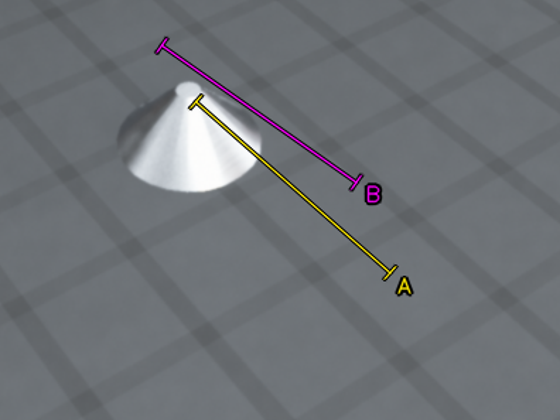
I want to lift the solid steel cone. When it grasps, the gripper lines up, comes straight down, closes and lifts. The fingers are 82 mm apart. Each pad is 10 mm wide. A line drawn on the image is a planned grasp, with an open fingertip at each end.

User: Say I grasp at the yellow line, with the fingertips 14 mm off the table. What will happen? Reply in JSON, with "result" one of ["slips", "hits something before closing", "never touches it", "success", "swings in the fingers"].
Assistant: {"result": "hits something before closing"}
